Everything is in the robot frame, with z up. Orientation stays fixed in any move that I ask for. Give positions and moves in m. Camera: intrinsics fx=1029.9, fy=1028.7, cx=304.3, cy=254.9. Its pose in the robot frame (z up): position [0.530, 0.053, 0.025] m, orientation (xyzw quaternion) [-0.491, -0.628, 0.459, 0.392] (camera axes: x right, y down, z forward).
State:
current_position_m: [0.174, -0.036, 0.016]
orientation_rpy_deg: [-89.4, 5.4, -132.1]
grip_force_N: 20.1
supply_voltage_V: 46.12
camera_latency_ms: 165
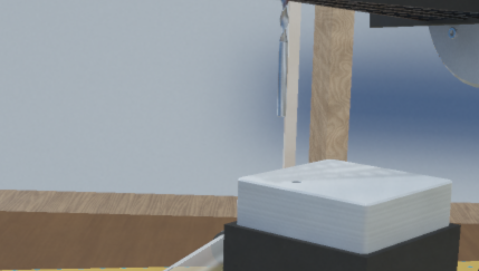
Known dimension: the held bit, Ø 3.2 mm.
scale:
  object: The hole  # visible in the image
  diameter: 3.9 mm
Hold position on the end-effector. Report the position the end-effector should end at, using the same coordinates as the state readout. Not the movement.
[0.174, -0.036, 0.016]
